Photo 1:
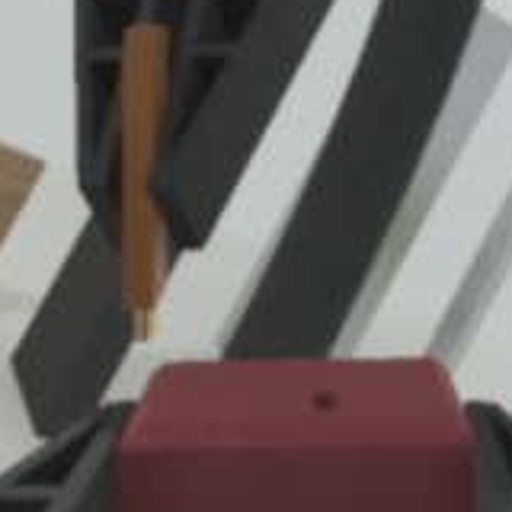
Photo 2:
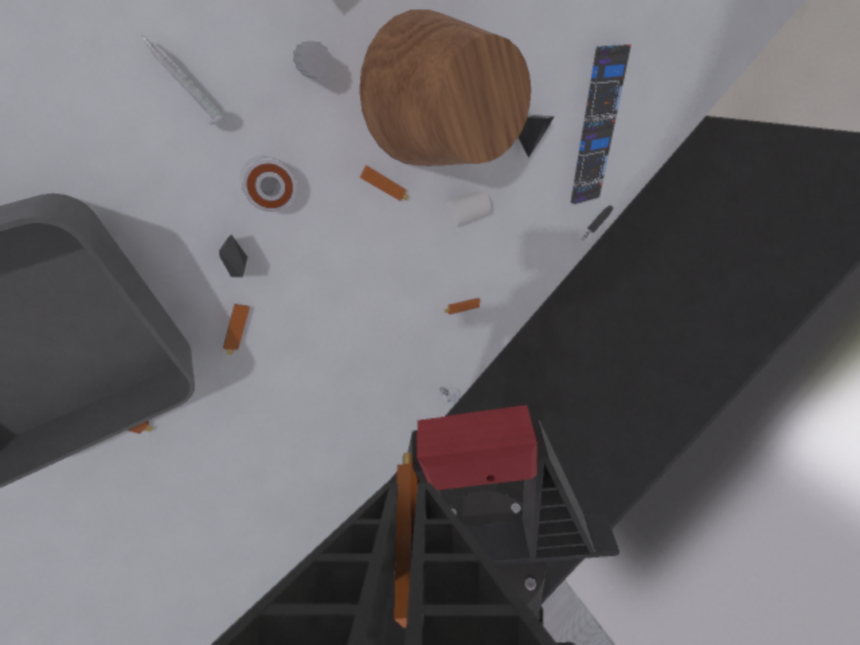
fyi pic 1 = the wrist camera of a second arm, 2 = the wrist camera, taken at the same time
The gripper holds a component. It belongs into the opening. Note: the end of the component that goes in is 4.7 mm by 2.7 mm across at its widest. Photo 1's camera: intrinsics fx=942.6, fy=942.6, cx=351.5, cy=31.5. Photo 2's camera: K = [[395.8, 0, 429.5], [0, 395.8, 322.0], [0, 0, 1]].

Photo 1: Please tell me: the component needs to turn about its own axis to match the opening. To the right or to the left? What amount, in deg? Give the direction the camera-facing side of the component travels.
Can't tell exactly from this view: somewhere between 34 degrees left and 7 degrees right. I'd look again from closer, or from another side.
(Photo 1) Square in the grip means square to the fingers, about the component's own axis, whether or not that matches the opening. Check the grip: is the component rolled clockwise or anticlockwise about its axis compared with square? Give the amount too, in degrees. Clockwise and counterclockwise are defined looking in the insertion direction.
Can't tell exactly from this view: somewhere between 21 degrees clockwise and 20 degrees anticlockwise. A closer look or another angle would help.
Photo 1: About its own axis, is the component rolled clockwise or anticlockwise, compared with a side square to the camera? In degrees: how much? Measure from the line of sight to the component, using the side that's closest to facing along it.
Can't tell exactly from this view: probably between 39 degrees clockwise and 2 degrees anticlockwise. I'd look again from closer, or from another side.
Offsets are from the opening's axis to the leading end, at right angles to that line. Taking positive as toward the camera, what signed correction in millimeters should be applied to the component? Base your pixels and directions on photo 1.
+23.2 mm
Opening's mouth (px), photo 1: (326, 401)
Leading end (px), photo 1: (145, 336)
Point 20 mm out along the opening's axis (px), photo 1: (326, 218)
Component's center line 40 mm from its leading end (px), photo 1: (146, 29)
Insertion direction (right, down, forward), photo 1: [0.00, 1.00, 0.02]
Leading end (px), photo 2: (407, 455)
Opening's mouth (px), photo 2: (490, 478)
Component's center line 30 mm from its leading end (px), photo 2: (407, 570)
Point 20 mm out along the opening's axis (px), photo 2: (500, 544)
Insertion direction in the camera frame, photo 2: [-0.04, -0.68, 0.73]
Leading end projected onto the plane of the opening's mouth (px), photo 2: (407, 455)
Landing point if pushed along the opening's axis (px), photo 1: (145, 337)
